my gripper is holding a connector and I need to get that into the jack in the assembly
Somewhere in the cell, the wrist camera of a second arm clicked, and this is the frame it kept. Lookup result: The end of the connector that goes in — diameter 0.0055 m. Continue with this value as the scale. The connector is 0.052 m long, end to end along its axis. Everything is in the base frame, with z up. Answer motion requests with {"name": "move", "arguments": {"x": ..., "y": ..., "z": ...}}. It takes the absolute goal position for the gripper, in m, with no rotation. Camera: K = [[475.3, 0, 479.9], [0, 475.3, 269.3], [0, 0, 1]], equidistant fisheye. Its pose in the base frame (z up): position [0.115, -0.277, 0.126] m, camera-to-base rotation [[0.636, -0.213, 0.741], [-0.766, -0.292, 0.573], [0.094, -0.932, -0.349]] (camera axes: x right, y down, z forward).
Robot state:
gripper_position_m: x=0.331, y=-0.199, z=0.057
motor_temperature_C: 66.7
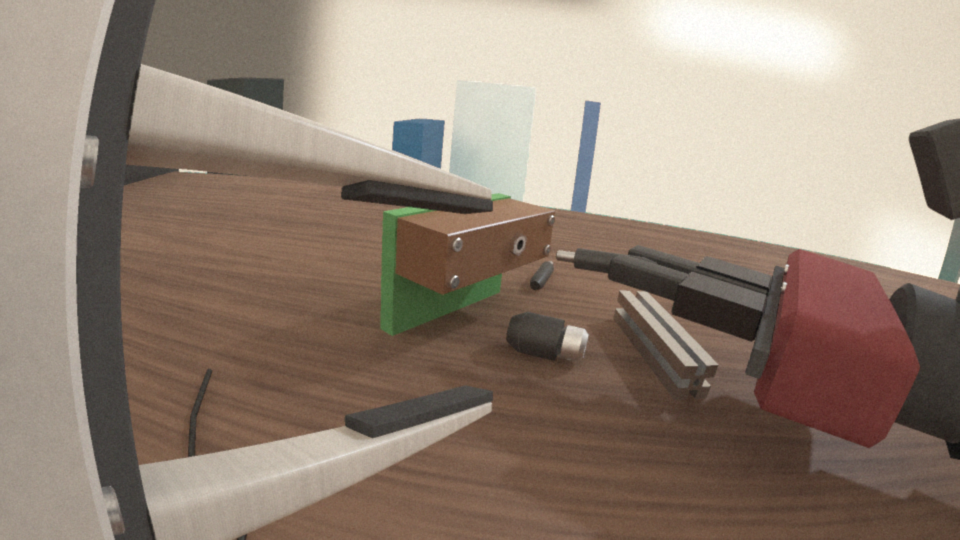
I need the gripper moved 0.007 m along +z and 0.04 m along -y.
{"name": "move", "arguments": {"x": 0.331, "y": -0.239, "z": 0.064}}
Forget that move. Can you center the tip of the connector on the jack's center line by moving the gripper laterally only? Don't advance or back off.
{"name": "move", "arguments": {"x": 0.329, "y": -0.199, "z": 0.057}}
